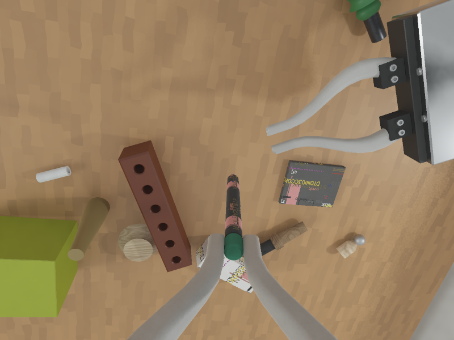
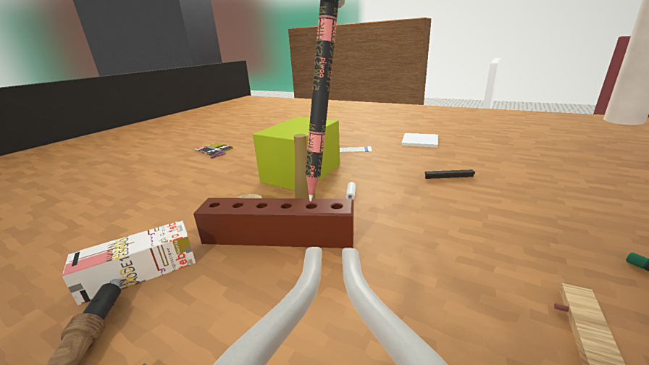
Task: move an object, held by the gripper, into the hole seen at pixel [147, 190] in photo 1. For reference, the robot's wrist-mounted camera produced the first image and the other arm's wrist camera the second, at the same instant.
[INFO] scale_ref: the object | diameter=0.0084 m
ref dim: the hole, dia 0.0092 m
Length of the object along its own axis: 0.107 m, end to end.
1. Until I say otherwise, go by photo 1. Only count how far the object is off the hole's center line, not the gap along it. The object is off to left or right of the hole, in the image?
Right
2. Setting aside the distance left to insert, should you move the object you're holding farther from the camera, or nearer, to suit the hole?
Farther
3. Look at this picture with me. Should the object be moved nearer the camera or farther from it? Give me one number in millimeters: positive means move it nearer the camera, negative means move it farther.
-32.3 mm
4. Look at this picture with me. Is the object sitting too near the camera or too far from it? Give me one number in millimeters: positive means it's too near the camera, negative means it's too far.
+32.3 mm
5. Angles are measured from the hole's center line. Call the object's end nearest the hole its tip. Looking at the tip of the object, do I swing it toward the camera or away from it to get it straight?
Toward
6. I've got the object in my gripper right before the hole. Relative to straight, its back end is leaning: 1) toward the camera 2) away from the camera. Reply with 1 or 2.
1
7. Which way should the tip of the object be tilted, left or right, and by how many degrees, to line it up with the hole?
Left, 10 degrees
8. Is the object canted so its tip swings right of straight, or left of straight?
Right
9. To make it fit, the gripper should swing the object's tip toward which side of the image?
Left
